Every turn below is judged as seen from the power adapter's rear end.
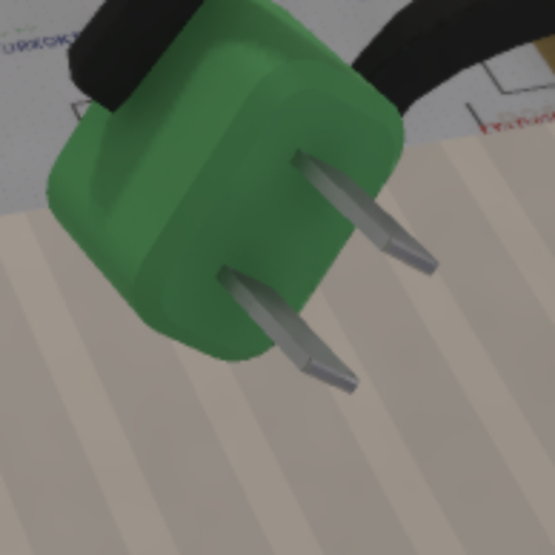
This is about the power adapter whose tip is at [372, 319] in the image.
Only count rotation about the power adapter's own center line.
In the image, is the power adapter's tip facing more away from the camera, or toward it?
Toward

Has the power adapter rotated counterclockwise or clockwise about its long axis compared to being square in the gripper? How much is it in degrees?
Clockwise, 5°

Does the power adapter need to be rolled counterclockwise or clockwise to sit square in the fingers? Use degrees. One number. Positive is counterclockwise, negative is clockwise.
5
